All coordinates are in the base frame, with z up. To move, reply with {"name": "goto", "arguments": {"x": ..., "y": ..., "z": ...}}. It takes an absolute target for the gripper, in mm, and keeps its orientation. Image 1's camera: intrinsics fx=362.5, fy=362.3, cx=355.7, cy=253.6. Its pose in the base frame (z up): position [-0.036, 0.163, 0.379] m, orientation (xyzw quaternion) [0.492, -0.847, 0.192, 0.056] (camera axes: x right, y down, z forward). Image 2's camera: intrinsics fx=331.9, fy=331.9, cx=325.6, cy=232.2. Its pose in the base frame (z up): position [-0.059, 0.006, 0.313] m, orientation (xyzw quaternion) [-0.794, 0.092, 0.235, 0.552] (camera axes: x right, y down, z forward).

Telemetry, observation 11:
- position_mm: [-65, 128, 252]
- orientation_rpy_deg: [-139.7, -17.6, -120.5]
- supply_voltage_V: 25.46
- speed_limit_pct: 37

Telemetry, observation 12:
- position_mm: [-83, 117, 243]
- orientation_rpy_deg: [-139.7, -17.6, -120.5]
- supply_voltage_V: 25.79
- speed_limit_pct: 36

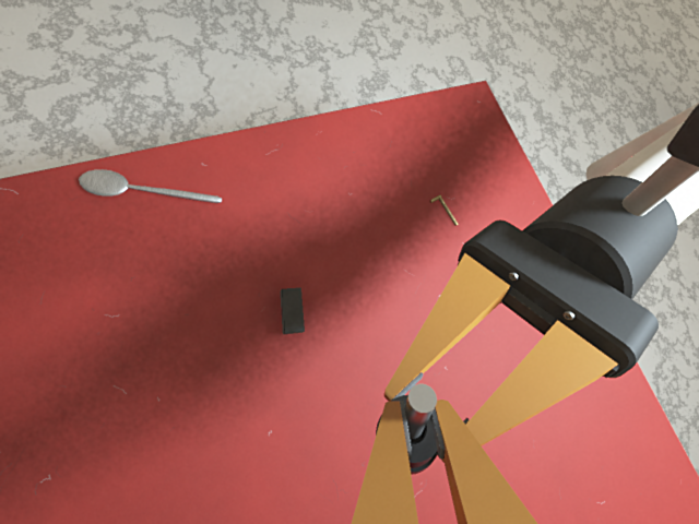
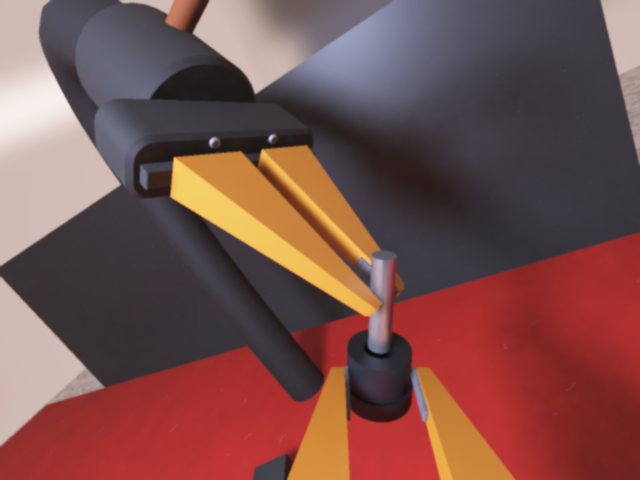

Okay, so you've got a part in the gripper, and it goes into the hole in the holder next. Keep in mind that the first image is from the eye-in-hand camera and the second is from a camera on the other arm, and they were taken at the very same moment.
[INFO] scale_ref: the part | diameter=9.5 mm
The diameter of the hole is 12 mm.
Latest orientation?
[-139.7, -17.6, -120.5]
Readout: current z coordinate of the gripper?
243 mm
